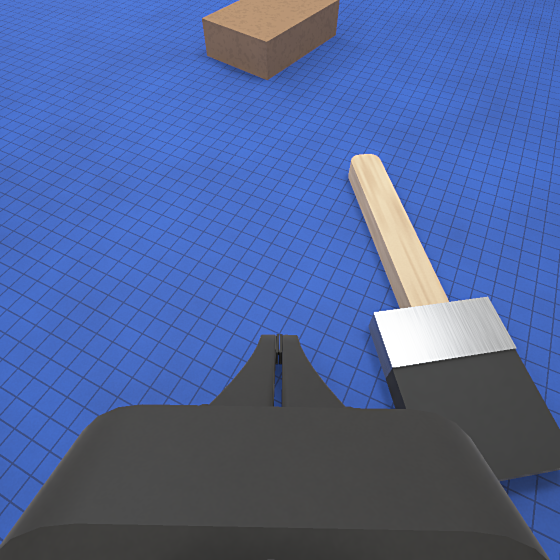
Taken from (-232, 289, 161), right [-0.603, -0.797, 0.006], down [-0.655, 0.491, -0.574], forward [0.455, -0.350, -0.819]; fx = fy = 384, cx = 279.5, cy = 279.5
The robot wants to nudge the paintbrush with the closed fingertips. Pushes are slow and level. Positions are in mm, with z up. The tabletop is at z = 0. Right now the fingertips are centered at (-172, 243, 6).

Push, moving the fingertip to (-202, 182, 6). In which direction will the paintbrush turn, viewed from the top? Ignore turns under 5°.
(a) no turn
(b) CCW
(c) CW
a

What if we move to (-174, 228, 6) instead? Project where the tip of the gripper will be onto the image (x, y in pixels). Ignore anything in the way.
(307, 326)

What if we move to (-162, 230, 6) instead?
(289, 309)

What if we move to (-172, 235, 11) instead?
(294, 325)
